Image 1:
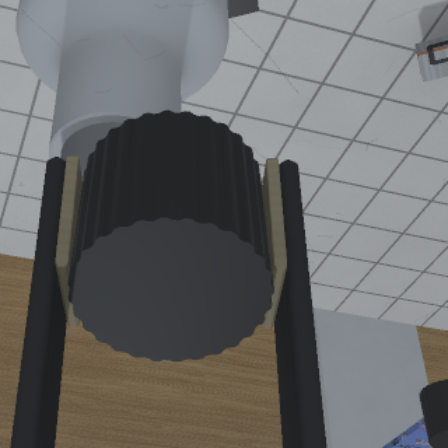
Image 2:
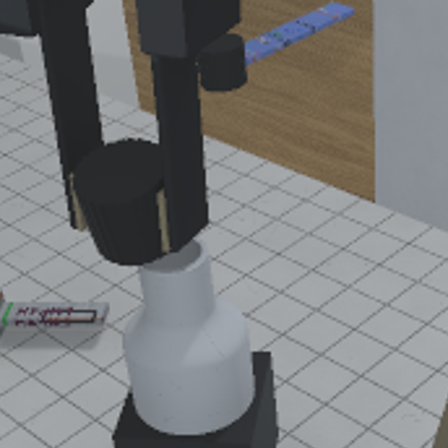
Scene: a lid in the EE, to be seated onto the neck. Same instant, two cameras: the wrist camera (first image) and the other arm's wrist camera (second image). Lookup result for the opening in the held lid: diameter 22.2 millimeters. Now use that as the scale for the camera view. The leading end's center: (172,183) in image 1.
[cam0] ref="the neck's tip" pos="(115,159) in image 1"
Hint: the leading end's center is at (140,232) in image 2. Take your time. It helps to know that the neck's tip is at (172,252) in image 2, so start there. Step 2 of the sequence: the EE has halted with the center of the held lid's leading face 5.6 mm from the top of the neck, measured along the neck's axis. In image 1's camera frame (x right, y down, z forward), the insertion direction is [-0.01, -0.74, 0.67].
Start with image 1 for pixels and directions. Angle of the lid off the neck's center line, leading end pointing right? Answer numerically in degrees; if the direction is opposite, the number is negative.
0.9
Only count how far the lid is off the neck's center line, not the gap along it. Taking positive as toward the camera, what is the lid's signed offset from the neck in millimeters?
+1.3 mm
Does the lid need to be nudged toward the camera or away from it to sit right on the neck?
Away from it
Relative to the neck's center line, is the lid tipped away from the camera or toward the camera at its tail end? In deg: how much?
toward, 11.4°
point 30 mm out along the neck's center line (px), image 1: (104,323)
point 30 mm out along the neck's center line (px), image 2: (157,162)
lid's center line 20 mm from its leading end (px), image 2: (123,180)
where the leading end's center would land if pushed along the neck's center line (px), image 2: (143,248)
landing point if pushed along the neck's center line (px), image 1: (172,156)
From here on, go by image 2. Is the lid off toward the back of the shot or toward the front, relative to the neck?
Toward the back
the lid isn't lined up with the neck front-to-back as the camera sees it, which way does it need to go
forward, toward the camera
